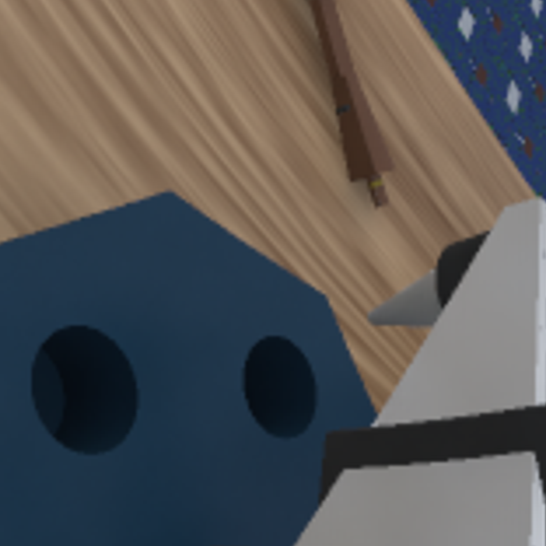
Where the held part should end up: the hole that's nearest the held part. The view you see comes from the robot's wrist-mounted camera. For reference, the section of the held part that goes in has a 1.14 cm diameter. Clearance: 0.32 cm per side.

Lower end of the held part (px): (372, 318)
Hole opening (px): (281, 387)
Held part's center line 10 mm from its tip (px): (419, 305)
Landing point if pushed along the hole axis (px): (297, 331)
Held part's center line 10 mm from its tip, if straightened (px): (422, 307)
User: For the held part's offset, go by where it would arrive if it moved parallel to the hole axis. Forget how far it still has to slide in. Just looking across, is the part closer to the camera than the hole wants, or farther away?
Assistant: farther away
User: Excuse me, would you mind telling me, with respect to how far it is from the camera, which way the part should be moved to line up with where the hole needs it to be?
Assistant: Nearer the camera
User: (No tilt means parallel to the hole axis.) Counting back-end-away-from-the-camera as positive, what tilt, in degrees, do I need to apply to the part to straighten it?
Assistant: 5.1 degrees
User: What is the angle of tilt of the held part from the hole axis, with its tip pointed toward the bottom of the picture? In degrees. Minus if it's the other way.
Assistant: 2.6
